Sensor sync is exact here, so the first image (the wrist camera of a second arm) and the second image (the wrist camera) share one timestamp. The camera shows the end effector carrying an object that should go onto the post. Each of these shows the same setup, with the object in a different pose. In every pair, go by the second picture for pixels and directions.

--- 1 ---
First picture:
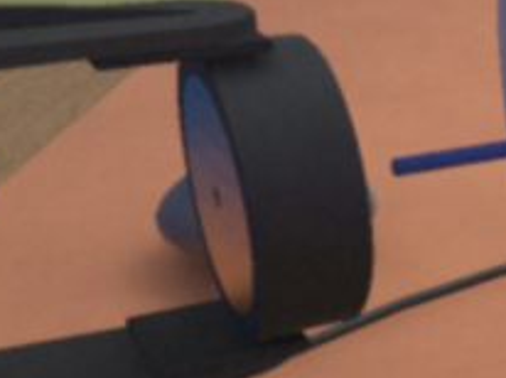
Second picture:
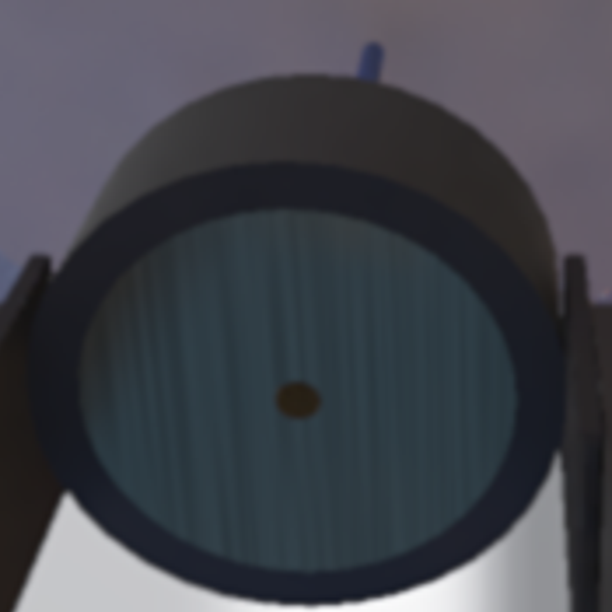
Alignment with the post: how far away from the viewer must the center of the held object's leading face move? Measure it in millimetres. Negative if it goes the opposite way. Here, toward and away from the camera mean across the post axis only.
0.0

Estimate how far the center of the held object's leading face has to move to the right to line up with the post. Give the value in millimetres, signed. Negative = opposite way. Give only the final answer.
0.0

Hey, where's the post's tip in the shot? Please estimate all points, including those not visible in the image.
(336, 222)

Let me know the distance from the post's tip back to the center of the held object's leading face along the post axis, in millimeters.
11.5

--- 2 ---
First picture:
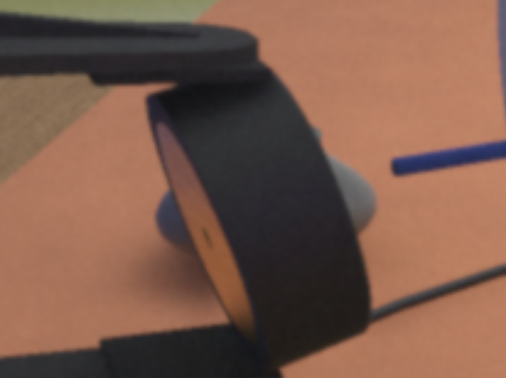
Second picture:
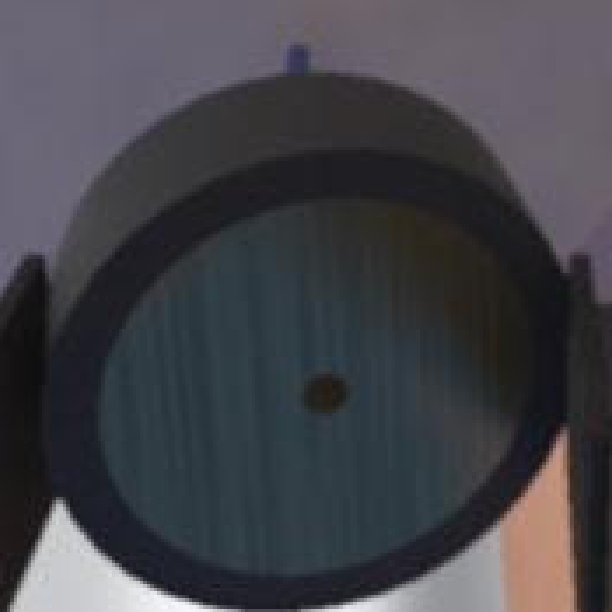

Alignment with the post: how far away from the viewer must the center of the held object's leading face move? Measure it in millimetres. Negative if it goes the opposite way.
0.8

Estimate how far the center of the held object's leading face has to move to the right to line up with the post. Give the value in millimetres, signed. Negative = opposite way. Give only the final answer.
-2.8

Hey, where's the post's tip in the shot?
(278, 217)

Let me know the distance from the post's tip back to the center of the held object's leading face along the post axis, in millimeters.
14.2

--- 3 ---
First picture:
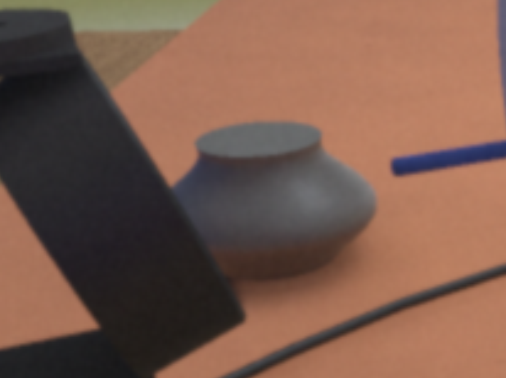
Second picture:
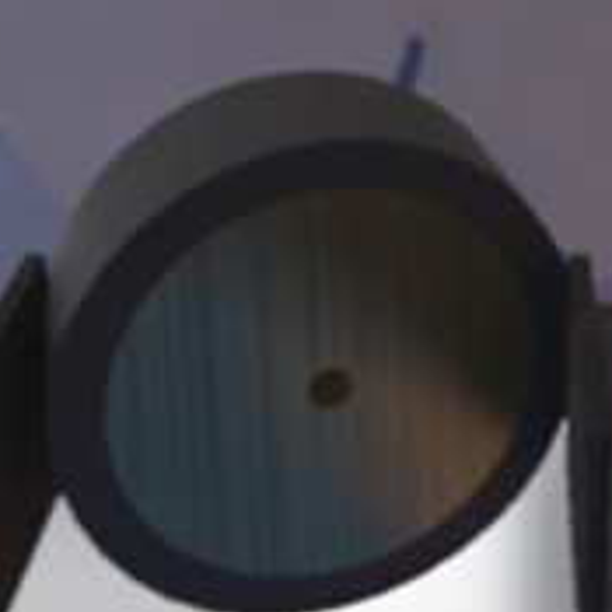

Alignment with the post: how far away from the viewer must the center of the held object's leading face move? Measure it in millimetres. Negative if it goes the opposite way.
2.1

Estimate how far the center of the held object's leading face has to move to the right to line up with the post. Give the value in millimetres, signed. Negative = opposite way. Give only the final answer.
5.0

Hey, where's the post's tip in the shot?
(382, 165)

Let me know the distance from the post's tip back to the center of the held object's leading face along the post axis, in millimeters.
36.4
